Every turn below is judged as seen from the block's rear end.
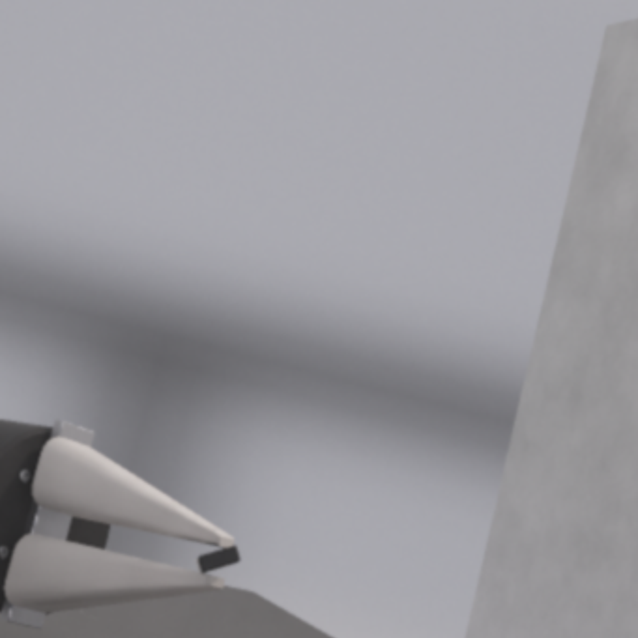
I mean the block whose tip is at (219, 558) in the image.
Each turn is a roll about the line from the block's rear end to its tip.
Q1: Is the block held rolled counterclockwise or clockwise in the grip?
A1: Clockwise
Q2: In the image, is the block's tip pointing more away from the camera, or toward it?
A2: Toward
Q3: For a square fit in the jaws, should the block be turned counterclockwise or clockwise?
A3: Counterclockwise
